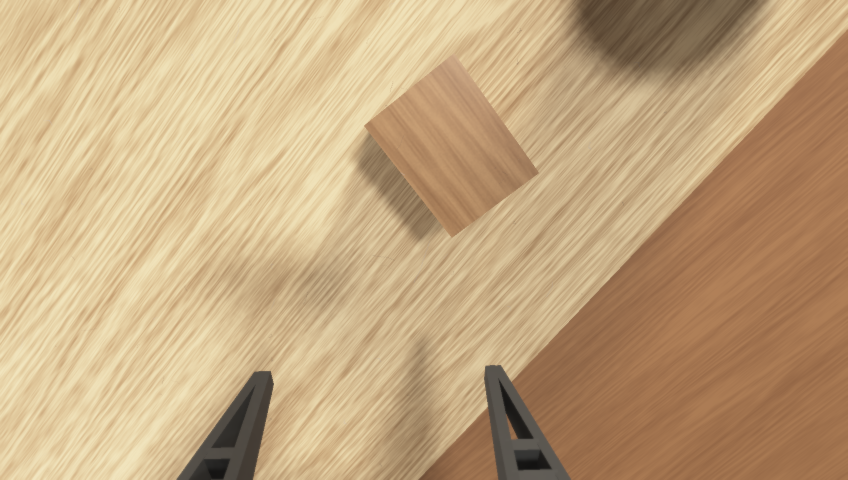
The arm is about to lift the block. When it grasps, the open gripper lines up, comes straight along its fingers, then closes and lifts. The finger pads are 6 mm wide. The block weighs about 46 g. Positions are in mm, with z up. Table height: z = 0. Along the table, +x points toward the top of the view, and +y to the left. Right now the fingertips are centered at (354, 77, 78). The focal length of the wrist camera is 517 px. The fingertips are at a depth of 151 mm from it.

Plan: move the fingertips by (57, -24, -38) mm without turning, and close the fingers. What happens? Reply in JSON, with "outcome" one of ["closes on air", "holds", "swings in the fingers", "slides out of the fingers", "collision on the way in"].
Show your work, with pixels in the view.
Open fingertips: (359, 164) and (542, 161)
Their height above the table: 40 mm
Way in: clear.
The fingers overlap it by 6 mm from their tips.
Width at the pads: 48 mm
Once gripped, the pads press on it about 10° from head-on.
Weight: about 46 g
Center of mass: (447, 144)
The pads can hold that.
Answer: {"outcome": "holds"}

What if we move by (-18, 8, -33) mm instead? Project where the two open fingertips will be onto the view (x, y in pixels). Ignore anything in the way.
(276, 375) and (448, 370)

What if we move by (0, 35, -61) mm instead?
(223, 300) and (377, 297)

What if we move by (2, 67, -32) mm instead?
(99, 327) and (279, 323)
